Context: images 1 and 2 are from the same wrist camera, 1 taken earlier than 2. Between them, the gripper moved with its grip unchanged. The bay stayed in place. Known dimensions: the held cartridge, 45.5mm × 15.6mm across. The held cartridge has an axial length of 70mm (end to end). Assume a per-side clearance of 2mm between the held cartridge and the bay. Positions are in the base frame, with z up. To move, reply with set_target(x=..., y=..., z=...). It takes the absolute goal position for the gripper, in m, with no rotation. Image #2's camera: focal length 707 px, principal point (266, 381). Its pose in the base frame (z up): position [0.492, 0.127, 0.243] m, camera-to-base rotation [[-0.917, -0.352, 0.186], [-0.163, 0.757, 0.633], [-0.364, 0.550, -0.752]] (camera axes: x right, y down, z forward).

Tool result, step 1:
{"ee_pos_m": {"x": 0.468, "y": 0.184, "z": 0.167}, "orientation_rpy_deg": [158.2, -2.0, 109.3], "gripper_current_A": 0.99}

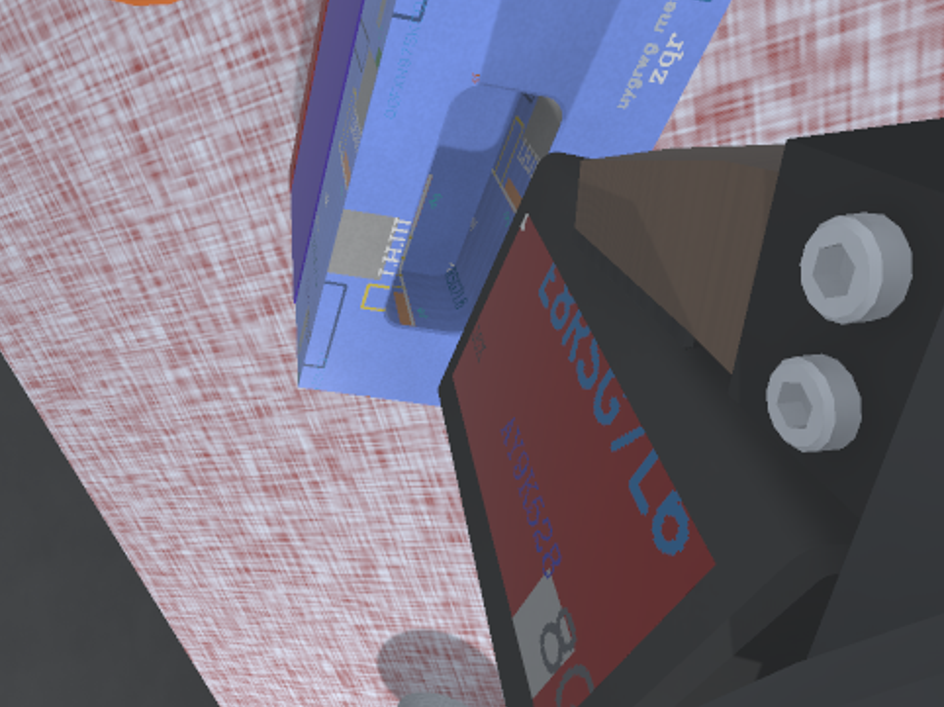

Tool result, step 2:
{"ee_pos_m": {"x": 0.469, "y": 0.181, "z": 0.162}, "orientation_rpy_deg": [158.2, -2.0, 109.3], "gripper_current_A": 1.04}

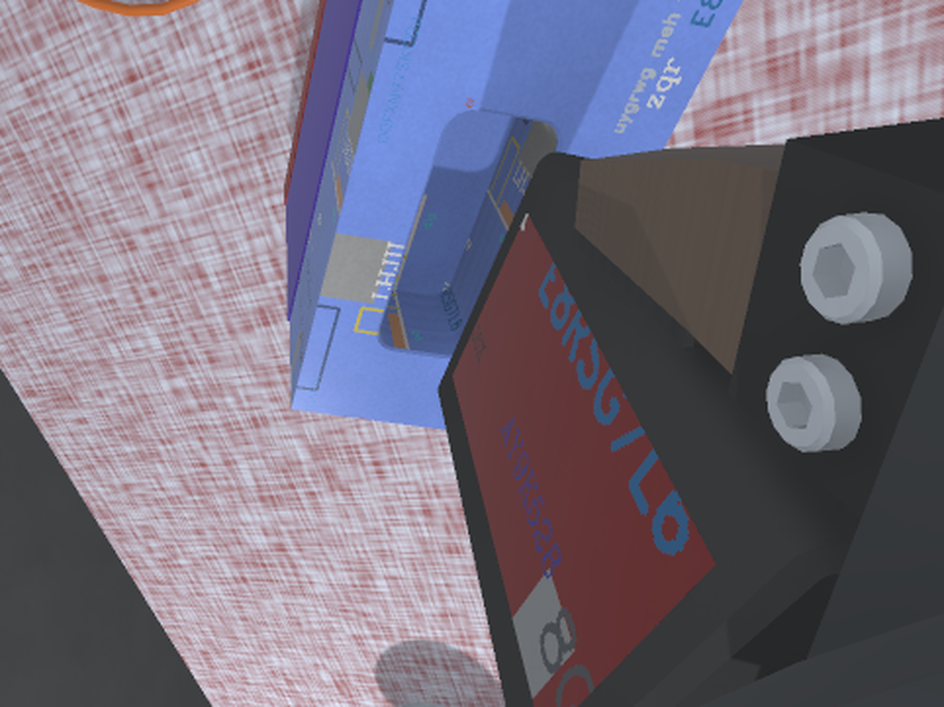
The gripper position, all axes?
{"x": 0.469, "y": 0.181, "z": 0.162}
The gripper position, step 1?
{"x": 0.468, "y": 0.184, "z": 0.167}
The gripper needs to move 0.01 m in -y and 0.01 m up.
set_target(x=0.469, y=0.171, z=0.172)
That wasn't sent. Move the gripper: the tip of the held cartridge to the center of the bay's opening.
set_target(x=0.481, y=0.186, z=0.144)
